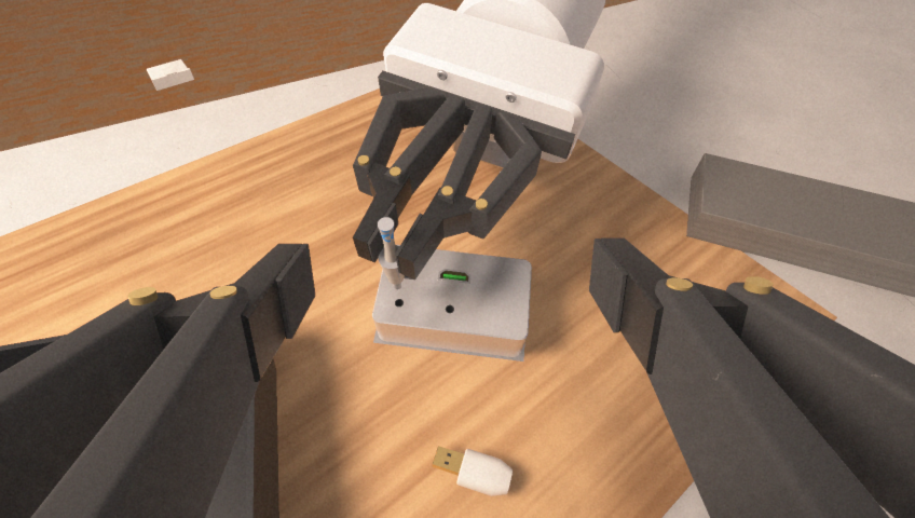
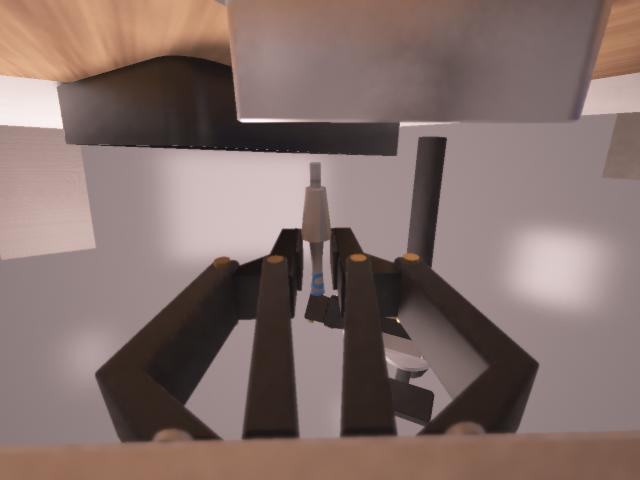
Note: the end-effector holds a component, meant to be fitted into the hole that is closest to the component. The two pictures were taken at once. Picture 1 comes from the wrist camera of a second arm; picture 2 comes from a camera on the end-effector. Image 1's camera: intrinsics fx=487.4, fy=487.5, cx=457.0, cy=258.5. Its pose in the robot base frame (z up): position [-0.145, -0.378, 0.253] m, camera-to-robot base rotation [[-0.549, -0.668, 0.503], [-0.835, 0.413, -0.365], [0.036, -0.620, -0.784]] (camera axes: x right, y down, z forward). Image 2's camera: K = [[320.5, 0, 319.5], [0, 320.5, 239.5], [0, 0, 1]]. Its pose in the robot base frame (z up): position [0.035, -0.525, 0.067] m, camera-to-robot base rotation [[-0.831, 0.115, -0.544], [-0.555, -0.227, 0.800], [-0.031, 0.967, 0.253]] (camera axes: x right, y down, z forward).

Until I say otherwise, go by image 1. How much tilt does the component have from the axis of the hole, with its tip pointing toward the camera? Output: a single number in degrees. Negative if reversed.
0
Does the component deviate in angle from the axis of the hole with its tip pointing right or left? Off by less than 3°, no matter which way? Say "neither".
neither
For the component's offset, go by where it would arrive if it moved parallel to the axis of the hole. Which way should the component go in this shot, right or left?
It should go left.
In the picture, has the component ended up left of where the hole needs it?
No
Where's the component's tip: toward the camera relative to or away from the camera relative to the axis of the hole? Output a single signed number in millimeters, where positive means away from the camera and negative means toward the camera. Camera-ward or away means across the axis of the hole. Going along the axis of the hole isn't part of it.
2
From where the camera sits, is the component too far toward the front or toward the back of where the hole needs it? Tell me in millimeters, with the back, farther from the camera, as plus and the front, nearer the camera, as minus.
+2 mm
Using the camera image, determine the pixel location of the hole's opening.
[399, 303]
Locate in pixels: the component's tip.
[397, 285]
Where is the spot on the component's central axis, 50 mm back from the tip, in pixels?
[385, 225]
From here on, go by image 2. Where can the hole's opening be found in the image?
[315, 117]
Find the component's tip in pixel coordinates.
[315, 162]
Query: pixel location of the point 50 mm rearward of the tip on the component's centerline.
[317, 289]
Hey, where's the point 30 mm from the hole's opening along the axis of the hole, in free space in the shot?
[316, 205]
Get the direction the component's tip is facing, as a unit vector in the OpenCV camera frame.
[-0.01, -0.92, -0.39]
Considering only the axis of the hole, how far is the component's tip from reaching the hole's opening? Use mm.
14 mm
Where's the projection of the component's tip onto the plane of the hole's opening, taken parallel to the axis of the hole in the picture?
[314, 117]
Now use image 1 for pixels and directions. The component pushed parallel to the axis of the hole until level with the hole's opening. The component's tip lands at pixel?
[400, 299]
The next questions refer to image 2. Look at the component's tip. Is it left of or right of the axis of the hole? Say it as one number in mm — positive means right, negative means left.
0
